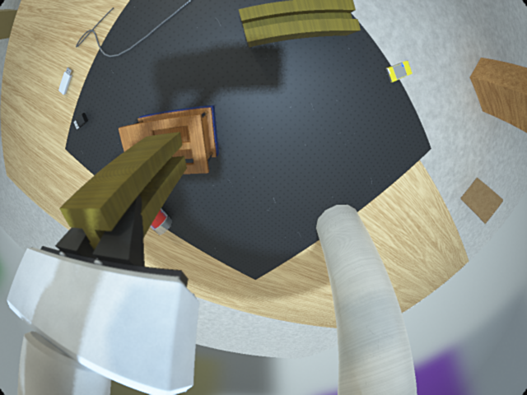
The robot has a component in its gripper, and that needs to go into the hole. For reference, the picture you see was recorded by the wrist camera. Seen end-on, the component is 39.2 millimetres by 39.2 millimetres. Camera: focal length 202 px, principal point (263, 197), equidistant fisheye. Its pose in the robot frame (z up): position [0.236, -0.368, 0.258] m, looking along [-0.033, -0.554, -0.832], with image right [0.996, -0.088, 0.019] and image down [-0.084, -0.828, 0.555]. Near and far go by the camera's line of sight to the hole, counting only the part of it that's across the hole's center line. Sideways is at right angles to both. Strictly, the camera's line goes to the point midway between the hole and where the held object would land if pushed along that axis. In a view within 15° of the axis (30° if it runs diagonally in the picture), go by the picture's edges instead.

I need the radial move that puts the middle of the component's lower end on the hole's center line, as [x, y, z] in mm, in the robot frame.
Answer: [1.8, 0.0, 0.0]
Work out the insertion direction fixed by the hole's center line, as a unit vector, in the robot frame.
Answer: [0.00, 0.00, -1.00]
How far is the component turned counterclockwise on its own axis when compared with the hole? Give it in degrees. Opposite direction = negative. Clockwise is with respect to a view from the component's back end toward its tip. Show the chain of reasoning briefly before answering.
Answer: Across its tip, its midline runs from (162, 134) to (170, 169)
Matched to the hole, that would run from (162, 134) to (170, 169)
So it's rolled about 0°
Answer: 0
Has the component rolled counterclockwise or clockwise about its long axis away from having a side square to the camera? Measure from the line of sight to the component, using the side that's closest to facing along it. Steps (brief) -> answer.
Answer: Across its tip, its midline runs from (162, 134) to (170, 169)
Square to the camera, that would run from (154, 138) to (178, 166)
So it's rolled about 34° clockwise
Answer: Clockwise
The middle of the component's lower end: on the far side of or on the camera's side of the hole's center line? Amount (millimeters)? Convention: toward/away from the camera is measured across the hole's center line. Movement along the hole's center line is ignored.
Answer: Far side, 1.6 mm
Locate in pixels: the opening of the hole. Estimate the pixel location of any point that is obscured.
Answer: (172, 147)
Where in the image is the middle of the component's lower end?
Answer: (166, 152)
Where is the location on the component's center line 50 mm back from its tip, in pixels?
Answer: (143, 175)
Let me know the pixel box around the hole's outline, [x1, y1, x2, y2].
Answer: [151, 126, 193, 166]
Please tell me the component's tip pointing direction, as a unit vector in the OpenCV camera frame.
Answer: [-0.02, -0.55, 0.83]
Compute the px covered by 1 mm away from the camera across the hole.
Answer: 0.8
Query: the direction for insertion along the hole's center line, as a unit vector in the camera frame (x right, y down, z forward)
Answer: [-0.02, -0.55, 0.83]
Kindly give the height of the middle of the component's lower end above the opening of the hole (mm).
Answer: 12.9 mm
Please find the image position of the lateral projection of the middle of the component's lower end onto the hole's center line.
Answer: (167, 152)
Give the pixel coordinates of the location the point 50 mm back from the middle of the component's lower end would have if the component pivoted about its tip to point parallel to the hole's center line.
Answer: (143, 175)
